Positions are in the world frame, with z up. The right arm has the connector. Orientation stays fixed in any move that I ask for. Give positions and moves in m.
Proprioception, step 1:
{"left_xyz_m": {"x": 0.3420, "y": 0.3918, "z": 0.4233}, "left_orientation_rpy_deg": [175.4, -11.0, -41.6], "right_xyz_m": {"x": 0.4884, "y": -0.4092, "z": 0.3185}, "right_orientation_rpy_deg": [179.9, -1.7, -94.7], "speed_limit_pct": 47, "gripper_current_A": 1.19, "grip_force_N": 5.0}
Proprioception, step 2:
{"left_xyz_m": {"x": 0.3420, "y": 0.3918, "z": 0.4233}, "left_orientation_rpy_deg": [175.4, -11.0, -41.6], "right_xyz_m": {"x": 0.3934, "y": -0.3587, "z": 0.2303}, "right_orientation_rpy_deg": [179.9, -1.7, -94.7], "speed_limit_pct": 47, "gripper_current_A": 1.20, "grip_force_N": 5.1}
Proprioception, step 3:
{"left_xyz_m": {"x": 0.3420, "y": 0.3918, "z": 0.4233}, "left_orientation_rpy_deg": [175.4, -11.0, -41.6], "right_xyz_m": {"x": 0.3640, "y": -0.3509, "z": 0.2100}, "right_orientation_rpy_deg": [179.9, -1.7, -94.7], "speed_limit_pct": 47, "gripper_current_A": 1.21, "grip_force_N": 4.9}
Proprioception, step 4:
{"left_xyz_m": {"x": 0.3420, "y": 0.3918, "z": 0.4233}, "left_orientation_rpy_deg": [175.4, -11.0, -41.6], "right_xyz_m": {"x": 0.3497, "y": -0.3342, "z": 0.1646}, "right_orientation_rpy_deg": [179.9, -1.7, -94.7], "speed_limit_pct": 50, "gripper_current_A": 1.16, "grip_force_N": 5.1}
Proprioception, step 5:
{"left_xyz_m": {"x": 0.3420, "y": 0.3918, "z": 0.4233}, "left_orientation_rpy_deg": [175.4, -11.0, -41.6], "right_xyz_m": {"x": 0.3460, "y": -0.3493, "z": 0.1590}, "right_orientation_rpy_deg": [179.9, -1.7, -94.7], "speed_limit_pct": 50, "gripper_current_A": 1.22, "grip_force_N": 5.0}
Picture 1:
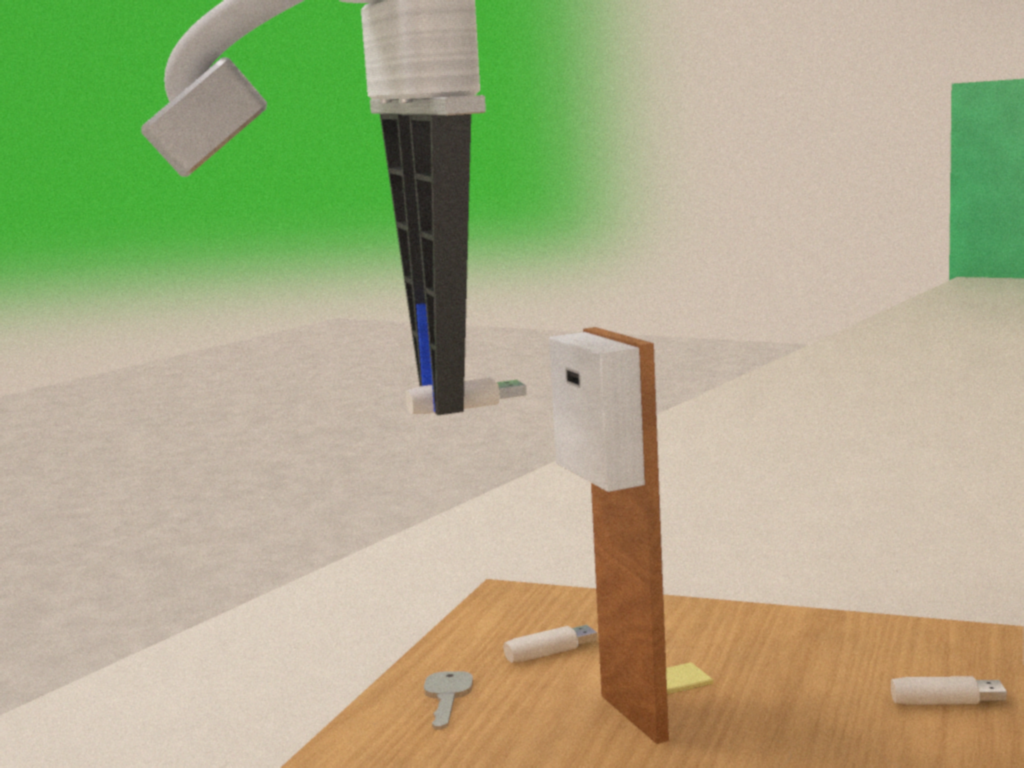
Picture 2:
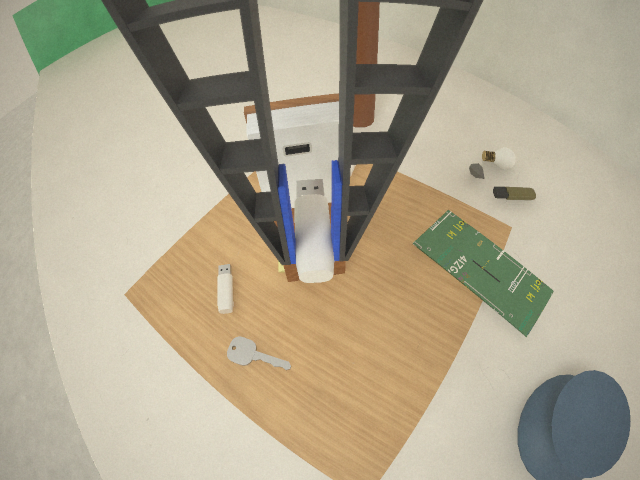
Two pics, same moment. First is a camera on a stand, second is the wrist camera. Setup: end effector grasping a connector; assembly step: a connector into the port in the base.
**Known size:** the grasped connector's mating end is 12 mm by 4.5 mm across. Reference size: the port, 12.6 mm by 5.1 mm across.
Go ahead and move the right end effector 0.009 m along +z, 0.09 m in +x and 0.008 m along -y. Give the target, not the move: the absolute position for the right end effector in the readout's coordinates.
{"x": 0.4360, "y": -0.3573, "z": 0.1680}
